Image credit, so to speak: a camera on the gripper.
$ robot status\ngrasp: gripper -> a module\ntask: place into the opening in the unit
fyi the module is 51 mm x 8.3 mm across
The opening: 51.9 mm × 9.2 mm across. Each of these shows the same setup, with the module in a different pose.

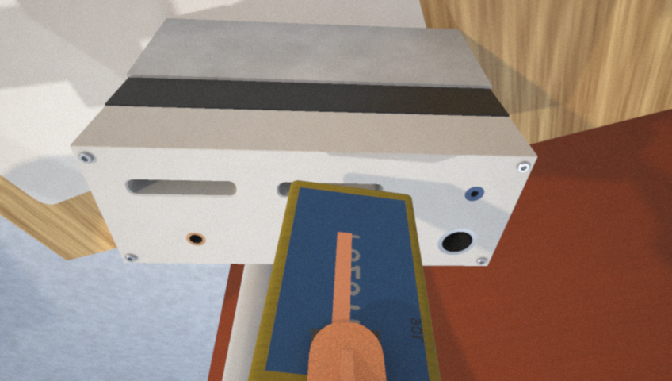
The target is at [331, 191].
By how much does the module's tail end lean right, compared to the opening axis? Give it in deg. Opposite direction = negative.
-4

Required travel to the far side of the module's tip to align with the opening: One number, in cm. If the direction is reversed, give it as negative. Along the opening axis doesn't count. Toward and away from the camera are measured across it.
1.77

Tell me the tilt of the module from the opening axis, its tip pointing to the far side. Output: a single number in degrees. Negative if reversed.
1

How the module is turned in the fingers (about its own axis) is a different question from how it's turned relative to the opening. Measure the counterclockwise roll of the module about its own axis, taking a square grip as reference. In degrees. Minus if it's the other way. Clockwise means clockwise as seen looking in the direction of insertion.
-5

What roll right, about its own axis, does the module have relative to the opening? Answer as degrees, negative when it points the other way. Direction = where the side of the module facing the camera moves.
5
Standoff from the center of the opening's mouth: 2.32 cm

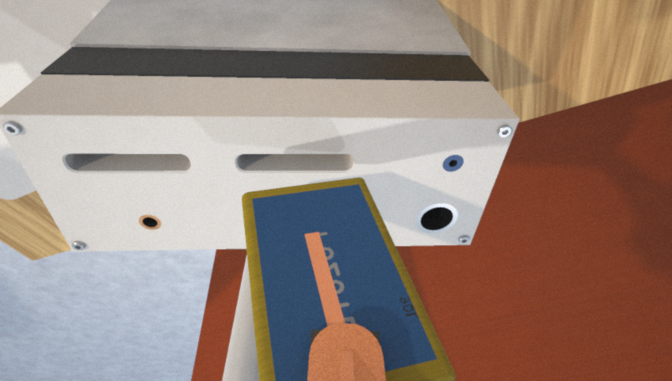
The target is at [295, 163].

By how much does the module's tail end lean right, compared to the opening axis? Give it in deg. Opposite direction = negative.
10

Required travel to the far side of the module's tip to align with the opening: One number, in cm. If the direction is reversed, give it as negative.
0.00

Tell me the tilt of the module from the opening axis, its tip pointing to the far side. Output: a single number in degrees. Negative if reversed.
0

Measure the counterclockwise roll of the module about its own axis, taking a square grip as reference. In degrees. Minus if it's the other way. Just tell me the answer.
1

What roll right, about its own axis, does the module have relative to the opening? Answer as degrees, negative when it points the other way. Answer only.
-1
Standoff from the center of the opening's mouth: 1.90 cm

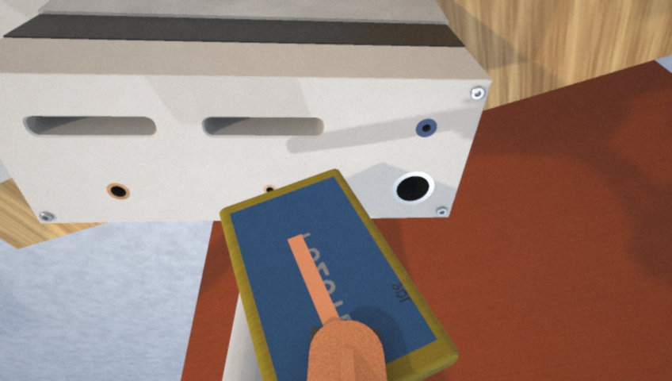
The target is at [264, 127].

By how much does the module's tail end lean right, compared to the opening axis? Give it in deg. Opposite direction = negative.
18

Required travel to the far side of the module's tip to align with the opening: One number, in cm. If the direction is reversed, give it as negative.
-1.23

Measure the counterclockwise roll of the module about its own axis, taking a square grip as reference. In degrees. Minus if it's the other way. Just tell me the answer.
10

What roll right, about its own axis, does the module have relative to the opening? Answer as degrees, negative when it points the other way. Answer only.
-10
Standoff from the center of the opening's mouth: 2.89 cm

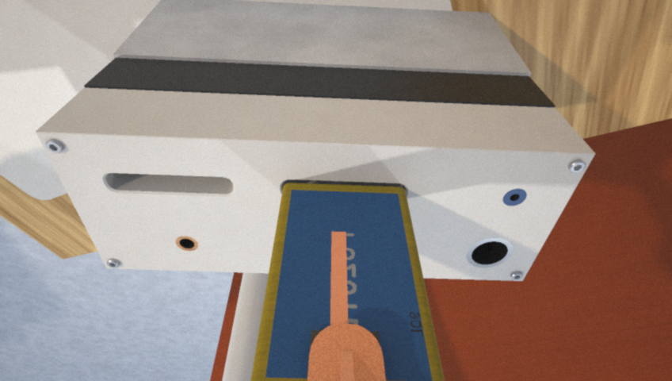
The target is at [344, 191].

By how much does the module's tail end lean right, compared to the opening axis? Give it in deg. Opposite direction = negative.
0

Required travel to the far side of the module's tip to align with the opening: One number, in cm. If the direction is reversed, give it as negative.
0.00

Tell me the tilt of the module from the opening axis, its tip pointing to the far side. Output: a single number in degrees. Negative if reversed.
0

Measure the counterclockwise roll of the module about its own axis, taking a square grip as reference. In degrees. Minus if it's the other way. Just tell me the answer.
0

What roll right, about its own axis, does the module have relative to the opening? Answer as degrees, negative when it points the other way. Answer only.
0
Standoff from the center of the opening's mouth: 0.01 cm

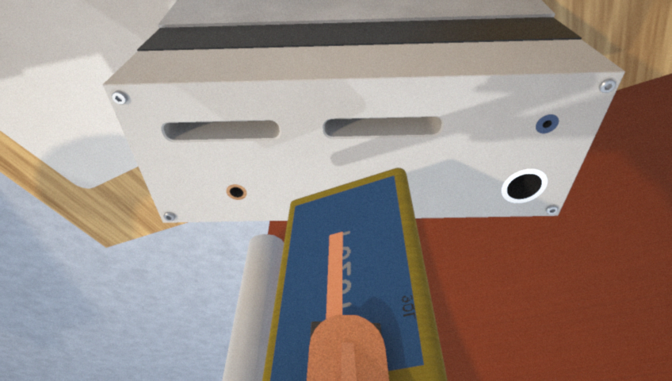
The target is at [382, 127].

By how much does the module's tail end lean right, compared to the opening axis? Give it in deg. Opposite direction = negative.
-1

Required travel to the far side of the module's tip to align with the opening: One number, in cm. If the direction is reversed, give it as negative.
-1.23

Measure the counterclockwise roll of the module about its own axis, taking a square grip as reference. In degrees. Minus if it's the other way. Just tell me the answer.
25

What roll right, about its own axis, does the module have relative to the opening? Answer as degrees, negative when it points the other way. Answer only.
-21
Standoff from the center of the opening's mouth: 2.62 cm

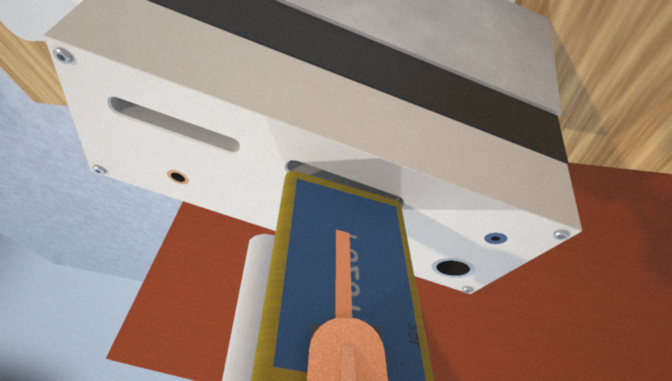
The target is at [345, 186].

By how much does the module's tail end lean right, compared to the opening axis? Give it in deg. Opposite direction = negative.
9

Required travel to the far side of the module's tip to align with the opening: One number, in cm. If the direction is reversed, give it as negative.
0.00

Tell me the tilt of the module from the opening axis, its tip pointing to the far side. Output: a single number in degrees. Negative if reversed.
14

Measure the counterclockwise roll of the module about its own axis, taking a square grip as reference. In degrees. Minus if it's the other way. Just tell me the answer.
-18

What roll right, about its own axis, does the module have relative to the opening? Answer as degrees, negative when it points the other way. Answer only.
1
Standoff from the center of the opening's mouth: 0.32 cm
